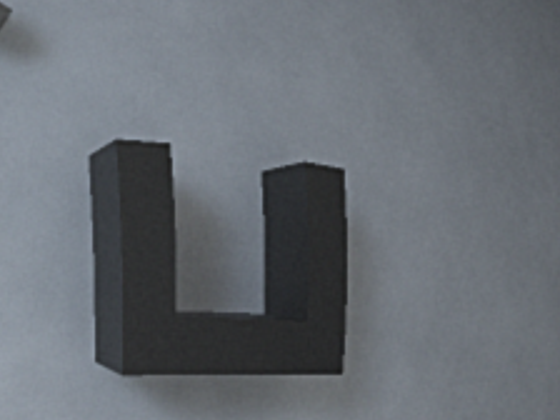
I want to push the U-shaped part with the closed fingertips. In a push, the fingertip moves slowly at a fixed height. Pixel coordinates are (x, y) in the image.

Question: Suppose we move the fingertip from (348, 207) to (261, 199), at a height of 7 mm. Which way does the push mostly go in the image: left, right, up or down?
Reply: left

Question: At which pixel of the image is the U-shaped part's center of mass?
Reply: (225, 283)

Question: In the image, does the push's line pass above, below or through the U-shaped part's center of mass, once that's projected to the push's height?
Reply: Above it

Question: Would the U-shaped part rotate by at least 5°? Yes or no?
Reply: Yes
